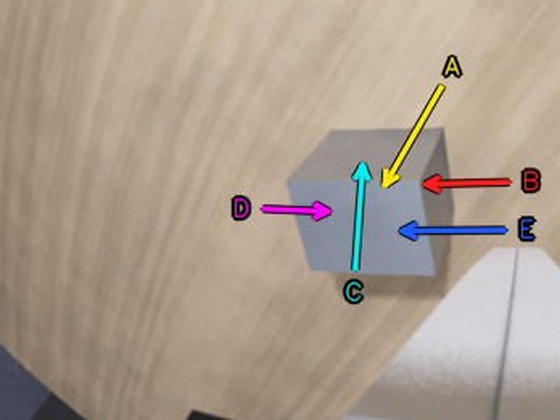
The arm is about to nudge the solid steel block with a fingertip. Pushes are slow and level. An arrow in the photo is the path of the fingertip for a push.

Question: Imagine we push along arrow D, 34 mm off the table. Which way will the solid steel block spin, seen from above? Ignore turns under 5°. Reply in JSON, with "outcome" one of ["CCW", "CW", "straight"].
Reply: {"outcome": "straight"}
